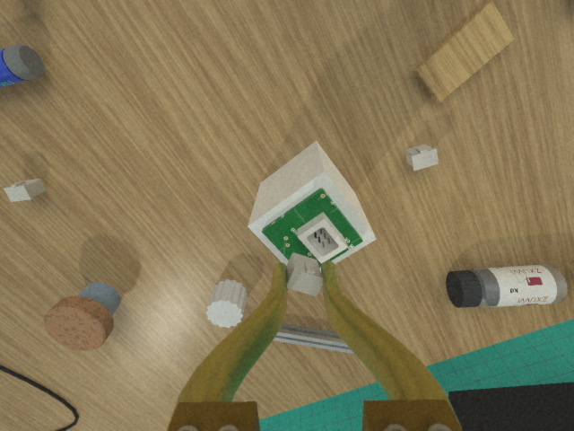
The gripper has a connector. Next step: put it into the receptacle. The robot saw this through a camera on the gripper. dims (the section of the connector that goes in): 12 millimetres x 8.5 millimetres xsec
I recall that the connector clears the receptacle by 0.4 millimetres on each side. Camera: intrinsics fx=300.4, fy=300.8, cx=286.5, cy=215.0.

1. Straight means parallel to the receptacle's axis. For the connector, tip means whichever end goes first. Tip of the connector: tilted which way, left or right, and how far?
6° to the left

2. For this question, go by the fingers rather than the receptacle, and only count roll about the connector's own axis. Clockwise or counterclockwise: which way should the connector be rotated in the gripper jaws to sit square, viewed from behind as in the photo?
Counterclockwise

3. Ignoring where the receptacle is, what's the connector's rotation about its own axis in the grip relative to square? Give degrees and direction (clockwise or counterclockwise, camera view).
25° clockwise

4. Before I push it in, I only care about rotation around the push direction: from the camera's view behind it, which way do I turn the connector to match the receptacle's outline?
Clockwise

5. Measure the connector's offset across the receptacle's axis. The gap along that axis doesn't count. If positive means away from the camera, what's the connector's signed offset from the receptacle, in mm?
+8.0 mm

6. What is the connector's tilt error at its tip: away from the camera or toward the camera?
The tip is off by 3° away from the camera.

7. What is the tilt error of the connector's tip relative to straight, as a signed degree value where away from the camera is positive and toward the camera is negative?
+3°

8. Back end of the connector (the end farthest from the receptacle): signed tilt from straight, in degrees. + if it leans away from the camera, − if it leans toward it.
-3°

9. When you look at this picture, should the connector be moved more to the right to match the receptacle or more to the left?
right

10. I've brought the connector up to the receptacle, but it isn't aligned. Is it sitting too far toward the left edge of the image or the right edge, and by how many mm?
The left edge, 10.1 mm

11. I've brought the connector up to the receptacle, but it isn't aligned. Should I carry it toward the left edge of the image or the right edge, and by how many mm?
The right edge, 10.1 mm
